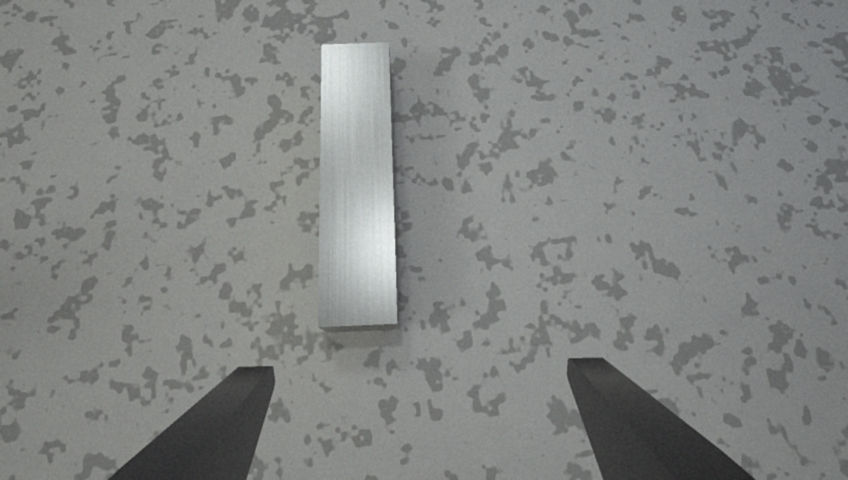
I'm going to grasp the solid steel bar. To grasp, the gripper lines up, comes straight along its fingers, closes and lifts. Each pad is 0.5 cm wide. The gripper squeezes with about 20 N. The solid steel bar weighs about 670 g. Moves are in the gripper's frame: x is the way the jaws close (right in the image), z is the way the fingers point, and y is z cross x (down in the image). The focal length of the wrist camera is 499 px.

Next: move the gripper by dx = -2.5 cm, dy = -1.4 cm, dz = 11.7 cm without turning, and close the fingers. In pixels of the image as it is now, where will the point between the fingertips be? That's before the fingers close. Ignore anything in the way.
[360, 191]

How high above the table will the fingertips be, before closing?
1.7 cm

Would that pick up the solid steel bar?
Yes.

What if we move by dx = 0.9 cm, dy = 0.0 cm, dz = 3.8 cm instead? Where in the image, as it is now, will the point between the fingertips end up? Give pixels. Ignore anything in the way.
[448, 295]

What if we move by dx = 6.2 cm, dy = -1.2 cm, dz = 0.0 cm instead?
[706, 313]

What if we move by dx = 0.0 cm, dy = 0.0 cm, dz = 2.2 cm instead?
[420, 321]
